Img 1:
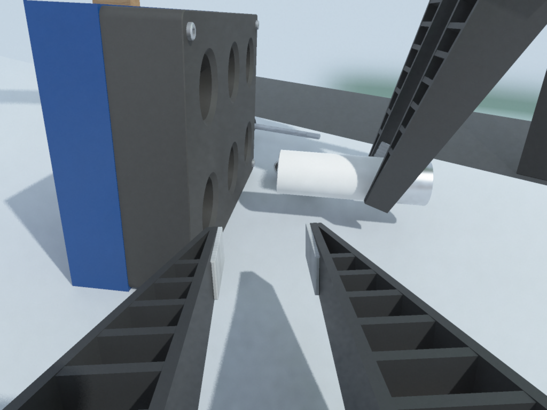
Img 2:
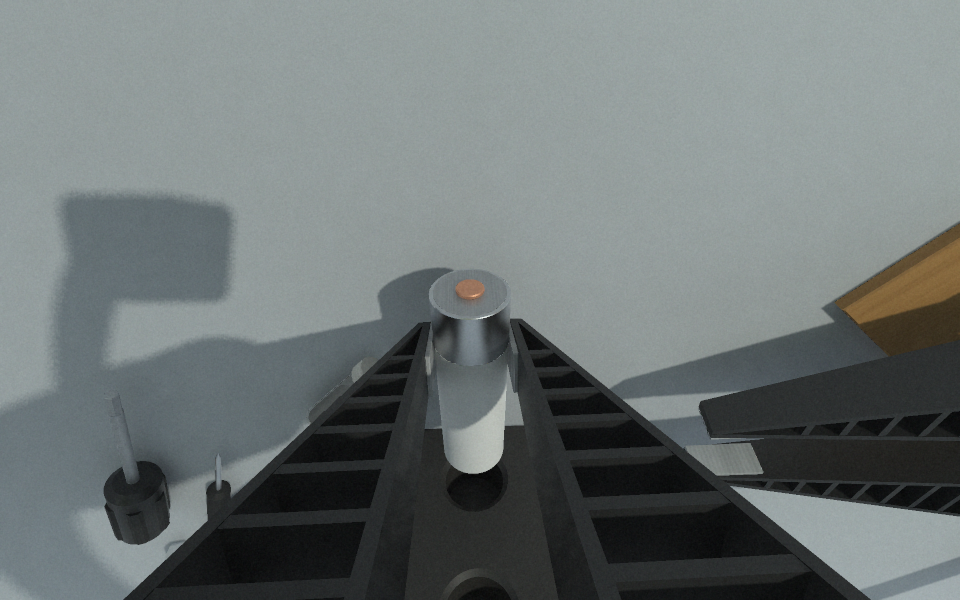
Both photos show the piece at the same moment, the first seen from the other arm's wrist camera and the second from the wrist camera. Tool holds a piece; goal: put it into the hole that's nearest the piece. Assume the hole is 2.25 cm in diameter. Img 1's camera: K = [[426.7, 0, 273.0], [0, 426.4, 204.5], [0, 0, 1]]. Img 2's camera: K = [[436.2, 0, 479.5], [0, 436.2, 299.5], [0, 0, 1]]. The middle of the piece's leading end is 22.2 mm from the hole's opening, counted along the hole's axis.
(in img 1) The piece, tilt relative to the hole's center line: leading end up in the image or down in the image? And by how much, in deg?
0°

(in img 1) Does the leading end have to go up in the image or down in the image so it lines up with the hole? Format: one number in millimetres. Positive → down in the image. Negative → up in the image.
0
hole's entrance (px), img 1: [233, 168]
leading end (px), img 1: [278, 171]
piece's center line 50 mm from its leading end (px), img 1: [383, 180]
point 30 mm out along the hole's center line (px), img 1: [294, 173]
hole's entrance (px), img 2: [474, 477]
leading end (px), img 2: [473, 446]
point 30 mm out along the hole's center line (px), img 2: [473, 432]
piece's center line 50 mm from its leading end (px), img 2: [471, 346]
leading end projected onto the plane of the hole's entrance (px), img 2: [474, 478]
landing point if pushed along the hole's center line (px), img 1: [233, 167]
